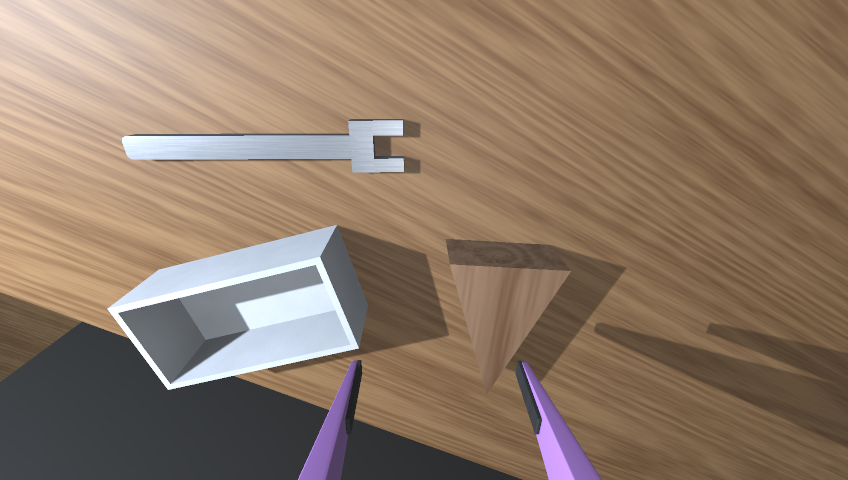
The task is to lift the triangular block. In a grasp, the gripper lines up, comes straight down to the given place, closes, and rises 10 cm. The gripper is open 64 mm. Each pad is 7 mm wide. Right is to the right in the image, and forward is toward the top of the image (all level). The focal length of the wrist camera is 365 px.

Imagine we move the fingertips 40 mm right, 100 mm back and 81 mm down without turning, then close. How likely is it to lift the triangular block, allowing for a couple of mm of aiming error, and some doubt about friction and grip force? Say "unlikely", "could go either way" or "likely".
unlikely

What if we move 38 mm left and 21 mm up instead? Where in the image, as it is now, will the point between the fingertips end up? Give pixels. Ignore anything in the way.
(337, 409)

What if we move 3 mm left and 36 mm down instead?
(428, 314)

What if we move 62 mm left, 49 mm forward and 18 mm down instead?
(284, 242)

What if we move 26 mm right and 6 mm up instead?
(505, 377)
